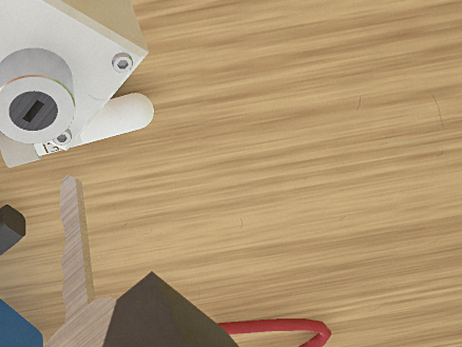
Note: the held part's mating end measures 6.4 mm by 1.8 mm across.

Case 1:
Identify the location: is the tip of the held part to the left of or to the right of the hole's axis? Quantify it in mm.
Right, 7.3 mm
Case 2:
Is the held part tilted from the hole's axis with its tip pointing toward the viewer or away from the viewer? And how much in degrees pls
Away, 1.0 degrees
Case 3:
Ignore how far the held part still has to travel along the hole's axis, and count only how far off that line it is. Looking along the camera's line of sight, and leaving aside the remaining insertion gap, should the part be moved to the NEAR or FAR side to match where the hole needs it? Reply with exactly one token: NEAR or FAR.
NEAR
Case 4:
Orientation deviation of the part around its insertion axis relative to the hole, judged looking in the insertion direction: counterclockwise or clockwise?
clockwise
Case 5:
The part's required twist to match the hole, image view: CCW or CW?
CCW
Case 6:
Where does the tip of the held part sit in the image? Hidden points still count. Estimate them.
[67, 179]
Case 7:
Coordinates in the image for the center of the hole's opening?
[33, 111]
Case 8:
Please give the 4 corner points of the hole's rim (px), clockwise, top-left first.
[36, 99], [44, 103], [29, 122], [22, 118]
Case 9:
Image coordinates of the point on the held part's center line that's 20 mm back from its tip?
[74, 253]
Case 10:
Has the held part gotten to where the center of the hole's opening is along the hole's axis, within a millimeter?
No
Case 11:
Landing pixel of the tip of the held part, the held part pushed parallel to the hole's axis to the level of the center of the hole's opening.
[62, 113]
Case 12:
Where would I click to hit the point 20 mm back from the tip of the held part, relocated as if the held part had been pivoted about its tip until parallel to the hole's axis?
[74, 254]
